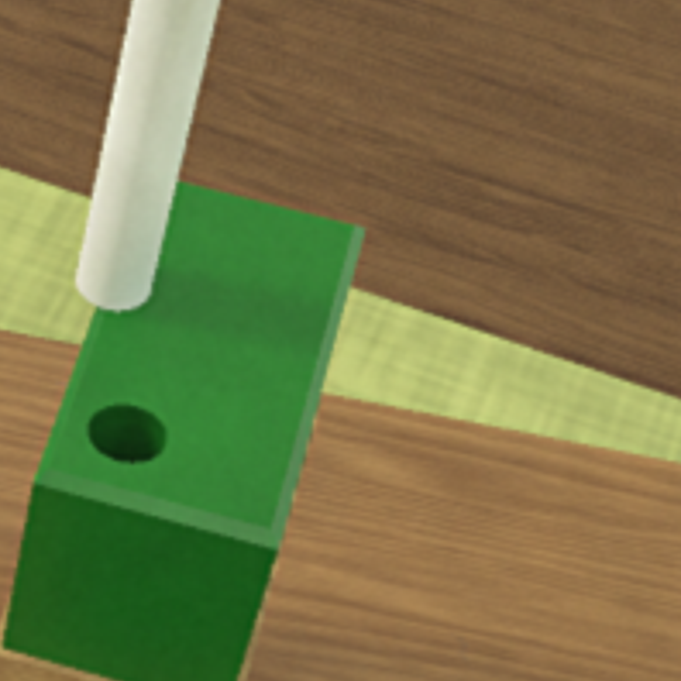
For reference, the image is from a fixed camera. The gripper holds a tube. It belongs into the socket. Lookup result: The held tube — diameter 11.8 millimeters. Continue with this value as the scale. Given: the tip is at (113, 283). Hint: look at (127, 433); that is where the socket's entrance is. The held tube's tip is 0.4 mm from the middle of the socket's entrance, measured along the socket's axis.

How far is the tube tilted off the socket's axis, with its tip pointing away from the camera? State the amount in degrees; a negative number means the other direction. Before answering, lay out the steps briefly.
If it were straight, the tube would be seen about 47° from end-on
It's seen about 45° from end-on
Its tail end leans 47 - 45 = 2° towards the camera, so its tip points away from the camera
So: 2

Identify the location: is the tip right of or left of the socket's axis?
Left

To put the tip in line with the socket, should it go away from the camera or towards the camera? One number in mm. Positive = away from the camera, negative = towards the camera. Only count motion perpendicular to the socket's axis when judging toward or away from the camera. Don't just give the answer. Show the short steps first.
Tip at (113, 283), socket at (127, 433)
Gap along the axis ≈ 0.4 mm
Pushed straight in, it lands at (113, 284)
Its miss has a component of 142.9 px away from the camera
Scale that way ≈ 4.59 px/mm
Offset = 142.9 / 4.59 = 31.1 mm
So: -31.1
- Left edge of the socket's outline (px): (87, 425)
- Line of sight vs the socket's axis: 44°
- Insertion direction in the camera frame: [-0.03, 0.63, 0.77]
